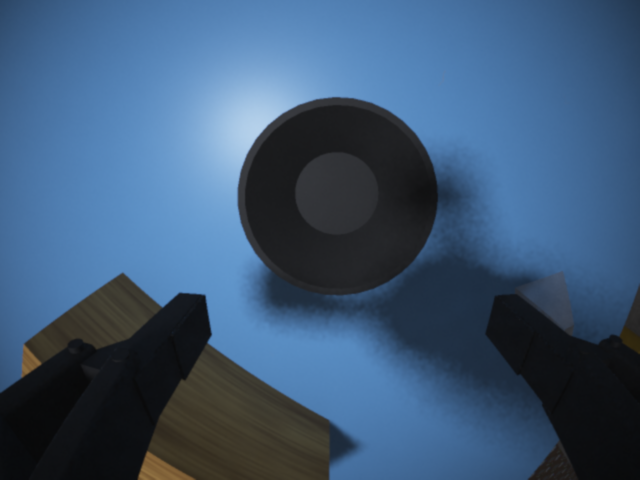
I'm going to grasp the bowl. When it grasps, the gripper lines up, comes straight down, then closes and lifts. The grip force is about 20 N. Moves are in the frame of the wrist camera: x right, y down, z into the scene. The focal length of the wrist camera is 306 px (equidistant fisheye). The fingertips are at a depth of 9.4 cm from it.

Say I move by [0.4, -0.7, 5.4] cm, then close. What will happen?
It slips out as the fingers close.

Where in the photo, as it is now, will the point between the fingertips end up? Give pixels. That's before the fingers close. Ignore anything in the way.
[350, 278]

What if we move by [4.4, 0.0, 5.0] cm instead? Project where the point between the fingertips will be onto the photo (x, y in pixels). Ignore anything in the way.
[431, 291]

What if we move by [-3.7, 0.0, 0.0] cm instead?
[239, 319]

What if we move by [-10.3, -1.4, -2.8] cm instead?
[31, 275]

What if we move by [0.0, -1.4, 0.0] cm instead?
[356, 278]

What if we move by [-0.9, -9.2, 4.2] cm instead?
[324, 100]

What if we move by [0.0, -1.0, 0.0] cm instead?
[355, 291]

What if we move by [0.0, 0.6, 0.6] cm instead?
[352, 332]
